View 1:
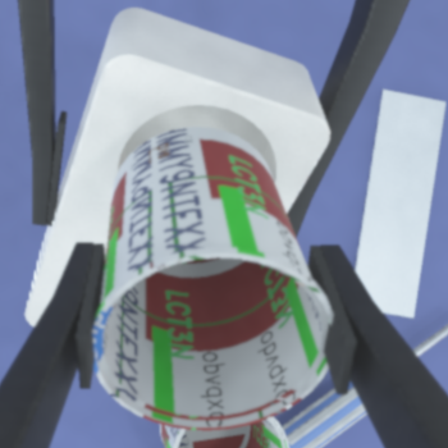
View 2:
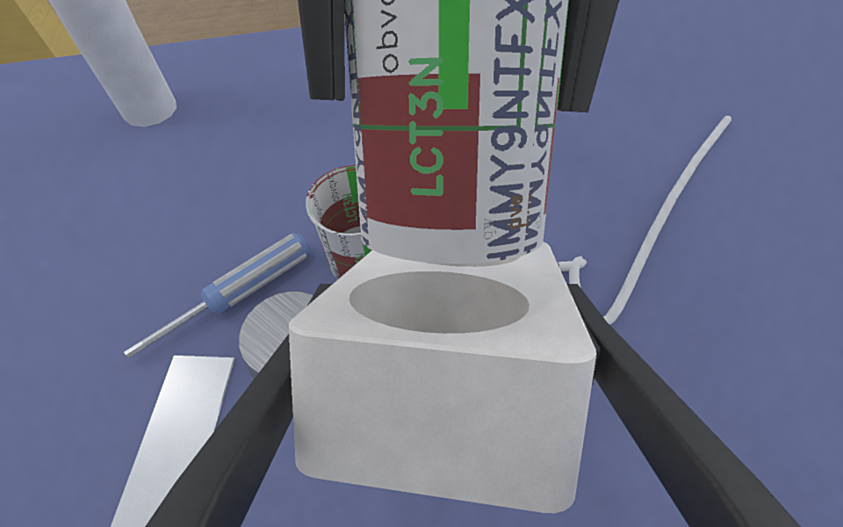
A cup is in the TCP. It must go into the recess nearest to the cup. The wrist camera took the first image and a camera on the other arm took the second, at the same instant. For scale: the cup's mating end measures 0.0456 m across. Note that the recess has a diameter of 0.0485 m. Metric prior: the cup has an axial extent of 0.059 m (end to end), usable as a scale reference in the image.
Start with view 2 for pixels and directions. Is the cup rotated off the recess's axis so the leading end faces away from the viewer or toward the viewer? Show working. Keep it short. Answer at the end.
If it were straight, the cup would be seen about 78° from end-on
It's seen about 75° from end-on
Its tail end leans 78 - 75 = 3° toward the viewer, so its leading end points away from the viewer
So: away
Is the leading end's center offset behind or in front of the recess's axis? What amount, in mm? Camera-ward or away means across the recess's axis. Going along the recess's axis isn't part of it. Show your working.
View 2: leading end at [451, 234], recess at [438, 296]
View 1: leading end at [192, 200], recess at [196, 176]
Let g be the gap along the axis, d the offset away from view 2's camera, and s the offset to the right in view 2
s ≈ 2.5 mm
In view 2 it looks 15.8 mm out along the axis: 0.94 g + 0.34 d = 15.8
In view 1 it looks 6.5 mm out along the axis: 0.55 g + 0.8 d - 0.25 s = 6.5
Solving: g = 18.1 mm, d = -3.5 mm
So: in front, 3.5 mm
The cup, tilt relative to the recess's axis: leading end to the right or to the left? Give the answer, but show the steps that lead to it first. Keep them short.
Leading end at [451, 234]
50 mm back along its center line: [454, 14]
If it were straight, that would be at [462, 18]
The difference has a component of 8.0 px to the left
At about 4.49 px/mm, that's 8.0 / 4.49 = 1.8 mm
Its tail end leans asin(1.8 / 50) = 2° that way, so its leading end points to the right
So: right
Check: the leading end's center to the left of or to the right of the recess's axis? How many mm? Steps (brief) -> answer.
Leading end at [451, 234], recess at [438, 296]
Gap along the axis ≈ 18.0 mm
Pushed straight in, it lands at [448, 301]
Its miss has a component of 9.3 px to the right
Scale that way ≈ 3.71 px/mm
Offset = 9.3 / 3.71 = 2.5 mm
So: right, 2.5 mm
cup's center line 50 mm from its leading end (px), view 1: [208, 322]
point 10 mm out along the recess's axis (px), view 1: [197, 195]
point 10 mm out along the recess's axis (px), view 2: [440, 261]
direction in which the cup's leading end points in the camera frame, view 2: [0.01, 0.95, 0.32]
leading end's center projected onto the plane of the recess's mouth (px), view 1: [191, 165]
